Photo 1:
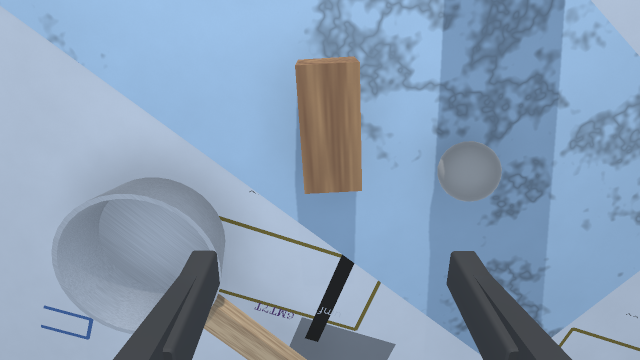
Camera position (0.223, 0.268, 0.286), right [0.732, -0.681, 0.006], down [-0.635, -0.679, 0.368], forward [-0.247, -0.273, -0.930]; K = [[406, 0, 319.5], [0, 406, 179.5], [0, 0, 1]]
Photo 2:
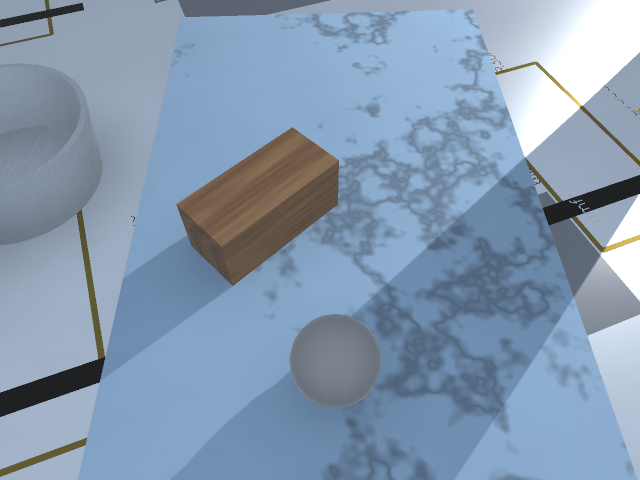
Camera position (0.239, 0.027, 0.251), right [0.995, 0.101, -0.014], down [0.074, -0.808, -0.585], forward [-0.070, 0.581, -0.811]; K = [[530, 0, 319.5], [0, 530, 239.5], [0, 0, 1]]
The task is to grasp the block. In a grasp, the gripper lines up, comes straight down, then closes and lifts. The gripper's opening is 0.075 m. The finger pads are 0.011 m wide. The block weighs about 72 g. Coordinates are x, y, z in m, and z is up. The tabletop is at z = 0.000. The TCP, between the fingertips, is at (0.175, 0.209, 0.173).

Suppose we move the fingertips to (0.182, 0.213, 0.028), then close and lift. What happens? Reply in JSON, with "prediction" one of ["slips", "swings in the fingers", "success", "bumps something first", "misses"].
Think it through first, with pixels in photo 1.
Open fingertips: (271, 131) and (386, 132)
Their height above the table: 0.028 m
Way in: clear.
The fingers overlap it by 0.010 m from their tips.
Width at the pads: 0.038 m
Once gripped, the pads press on it head-on.
Weight: about 72 g
Center of mass: (329, 124), 0.003 m horizontally from the middle of where it's gripped
The pads can hold that.
Answer: {"prediction": "success"}
